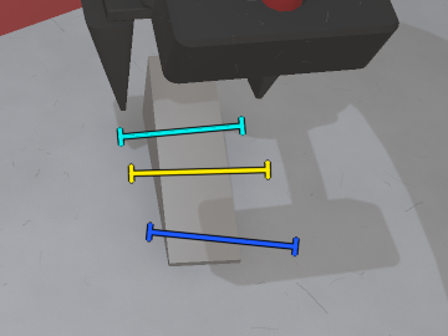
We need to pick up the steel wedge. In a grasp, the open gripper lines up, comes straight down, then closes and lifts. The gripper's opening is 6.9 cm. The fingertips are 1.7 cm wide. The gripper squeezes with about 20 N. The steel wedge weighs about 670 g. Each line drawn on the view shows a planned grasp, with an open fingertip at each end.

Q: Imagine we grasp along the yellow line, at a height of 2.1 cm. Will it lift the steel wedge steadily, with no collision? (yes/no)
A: no
